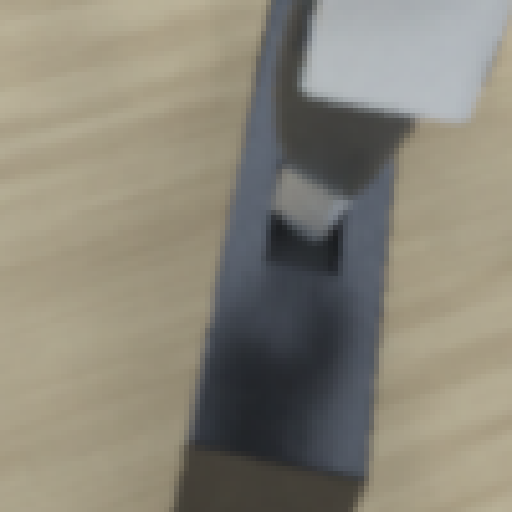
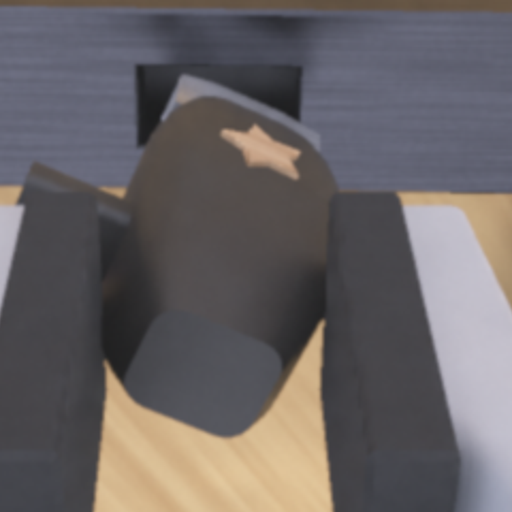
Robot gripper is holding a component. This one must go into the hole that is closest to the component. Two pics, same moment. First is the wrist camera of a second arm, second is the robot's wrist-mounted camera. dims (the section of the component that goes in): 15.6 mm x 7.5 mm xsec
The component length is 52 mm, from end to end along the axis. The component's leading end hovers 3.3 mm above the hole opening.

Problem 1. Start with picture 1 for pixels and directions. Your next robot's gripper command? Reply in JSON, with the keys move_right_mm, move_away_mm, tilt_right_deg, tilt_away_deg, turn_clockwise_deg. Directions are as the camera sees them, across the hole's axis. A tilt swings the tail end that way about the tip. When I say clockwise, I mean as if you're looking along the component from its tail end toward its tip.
{"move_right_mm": -1.2, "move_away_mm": 2.4, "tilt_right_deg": -1, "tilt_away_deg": -2, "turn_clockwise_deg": -24}
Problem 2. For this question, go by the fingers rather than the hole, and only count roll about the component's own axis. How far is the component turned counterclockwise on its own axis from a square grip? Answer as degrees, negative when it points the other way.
-24
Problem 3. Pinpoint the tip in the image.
(318, 216)
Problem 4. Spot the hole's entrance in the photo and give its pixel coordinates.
(308, 215)
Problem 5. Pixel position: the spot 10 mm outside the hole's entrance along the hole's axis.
(321, 166)
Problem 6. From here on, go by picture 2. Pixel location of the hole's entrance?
(218, 108)
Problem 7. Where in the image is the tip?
(240, 112)
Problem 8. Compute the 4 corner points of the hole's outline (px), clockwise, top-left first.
(136, 65), (300, 67), (297, 149), (138, 146)
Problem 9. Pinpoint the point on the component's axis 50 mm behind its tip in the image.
(203, 364)
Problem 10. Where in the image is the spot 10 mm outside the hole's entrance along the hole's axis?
(215, 147)
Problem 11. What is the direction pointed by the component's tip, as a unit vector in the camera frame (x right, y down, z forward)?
[0.07, -0.52, 0.85]
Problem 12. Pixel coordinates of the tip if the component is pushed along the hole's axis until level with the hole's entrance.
(240, 100)
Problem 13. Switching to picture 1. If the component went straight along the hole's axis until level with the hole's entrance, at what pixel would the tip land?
(313, 231)
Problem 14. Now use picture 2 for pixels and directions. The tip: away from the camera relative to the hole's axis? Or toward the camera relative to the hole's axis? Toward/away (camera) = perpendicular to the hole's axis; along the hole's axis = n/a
toward
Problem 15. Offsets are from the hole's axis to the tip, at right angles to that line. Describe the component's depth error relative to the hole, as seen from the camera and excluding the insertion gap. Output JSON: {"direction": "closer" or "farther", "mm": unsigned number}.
{"direction": "closer", "mm": 1.1}
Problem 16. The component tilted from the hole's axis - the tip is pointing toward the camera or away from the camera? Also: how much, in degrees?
away, 1°
